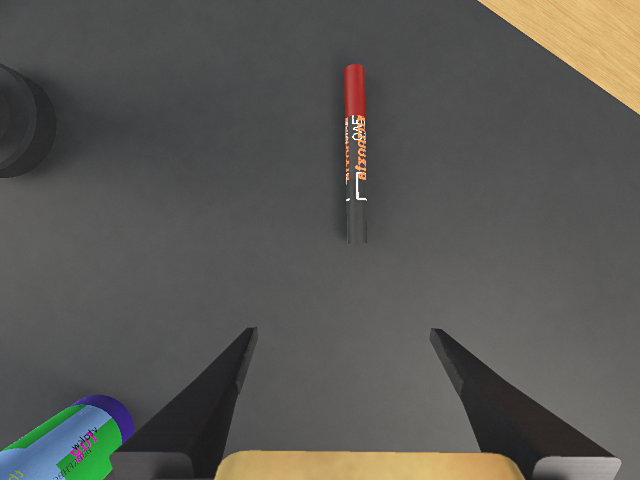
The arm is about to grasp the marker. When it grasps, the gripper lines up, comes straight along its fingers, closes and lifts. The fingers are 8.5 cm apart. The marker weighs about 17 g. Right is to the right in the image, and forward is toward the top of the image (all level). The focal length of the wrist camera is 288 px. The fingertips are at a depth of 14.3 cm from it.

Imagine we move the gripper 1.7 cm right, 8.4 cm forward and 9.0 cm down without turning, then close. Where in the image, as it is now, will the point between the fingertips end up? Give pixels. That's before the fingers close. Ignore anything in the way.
(356, 192)

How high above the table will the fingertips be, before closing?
0.9 cm

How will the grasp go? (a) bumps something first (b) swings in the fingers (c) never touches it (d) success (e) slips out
d

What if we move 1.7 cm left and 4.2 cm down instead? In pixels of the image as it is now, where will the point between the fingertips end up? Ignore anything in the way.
(311, 311)

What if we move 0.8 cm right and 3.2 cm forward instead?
(358, 268)
